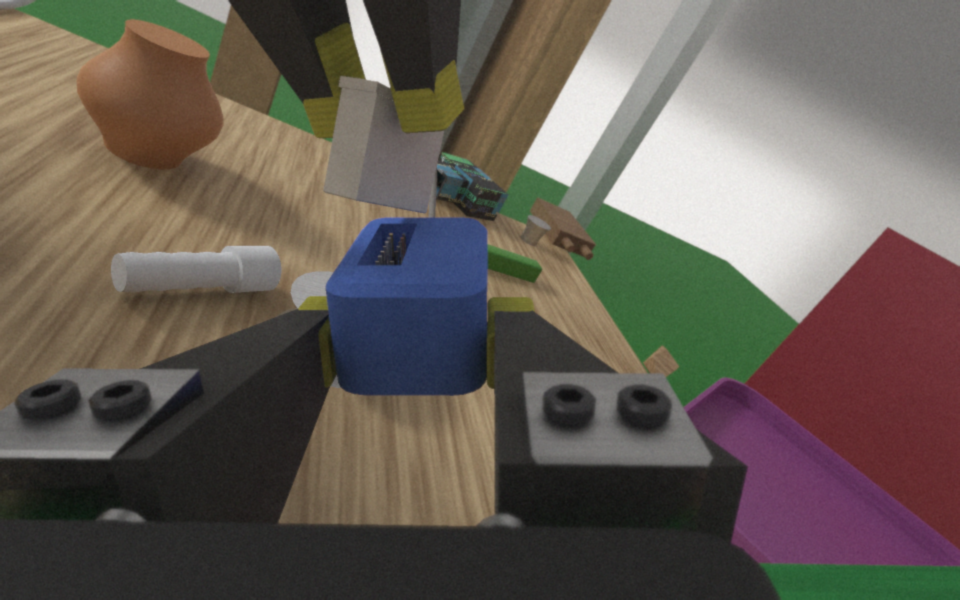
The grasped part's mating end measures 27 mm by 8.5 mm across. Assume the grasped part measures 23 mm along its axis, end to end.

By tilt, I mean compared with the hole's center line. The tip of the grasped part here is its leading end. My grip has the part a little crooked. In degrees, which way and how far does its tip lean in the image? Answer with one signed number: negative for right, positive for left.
15.9°

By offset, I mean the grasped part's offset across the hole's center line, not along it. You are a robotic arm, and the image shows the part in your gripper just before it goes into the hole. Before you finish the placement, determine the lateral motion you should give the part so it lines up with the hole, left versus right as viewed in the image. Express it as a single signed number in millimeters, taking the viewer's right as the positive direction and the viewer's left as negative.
+1.7 mm

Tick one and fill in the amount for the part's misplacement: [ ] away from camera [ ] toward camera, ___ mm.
Away from camera, 6.0 mm

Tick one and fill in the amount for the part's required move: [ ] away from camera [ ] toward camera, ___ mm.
Toward camera, 6.0 mm

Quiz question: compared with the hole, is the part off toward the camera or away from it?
Away from it

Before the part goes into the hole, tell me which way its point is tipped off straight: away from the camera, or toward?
Toward

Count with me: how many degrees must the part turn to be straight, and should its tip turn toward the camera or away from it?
13.4 degrees, away from the camera.
